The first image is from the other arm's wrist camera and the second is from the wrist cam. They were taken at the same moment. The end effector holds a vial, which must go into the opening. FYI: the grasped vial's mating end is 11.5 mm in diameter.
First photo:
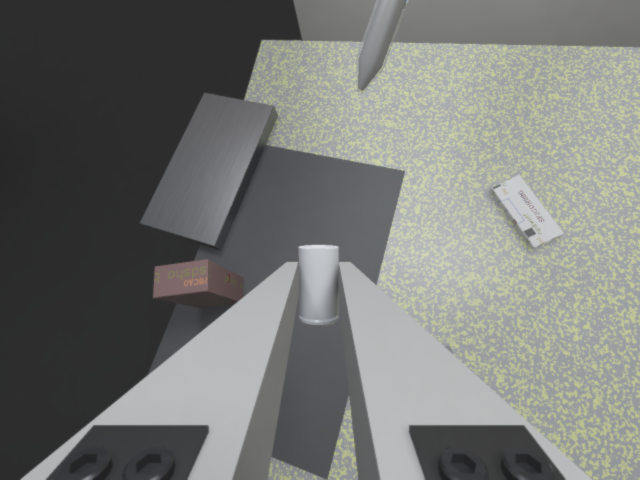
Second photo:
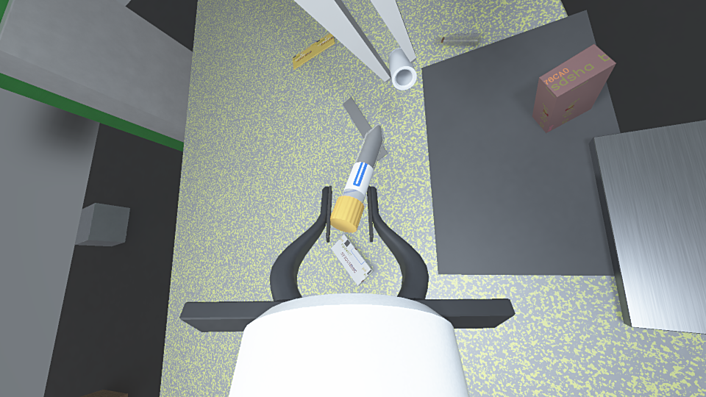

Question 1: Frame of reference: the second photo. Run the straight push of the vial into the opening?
Not yet. Swing the vial's tail end 20 deg to the right and 4 deg nearer to the camera, pivoting on its tip. Shift the vial 22.6 mm to the right and 9.2 mm further from the camera. Then slide it straight in.
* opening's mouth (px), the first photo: [318, 247]
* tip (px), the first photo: [360, 91]
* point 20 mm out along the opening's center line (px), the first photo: [318, 204]
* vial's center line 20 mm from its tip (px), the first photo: [378, 40]
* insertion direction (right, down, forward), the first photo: [0.00, 1.00, 0.08]
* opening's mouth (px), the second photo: [404, 78]
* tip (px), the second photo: [379, 125]
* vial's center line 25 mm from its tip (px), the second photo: [368, 156]
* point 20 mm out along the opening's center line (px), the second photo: [408, 91]
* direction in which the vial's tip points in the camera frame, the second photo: [0.30, -0.82, 0.48]
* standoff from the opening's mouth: 64.7 mm
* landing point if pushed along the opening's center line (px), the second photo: [373, 75]
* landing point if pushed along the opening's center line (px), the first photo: [358, 251]
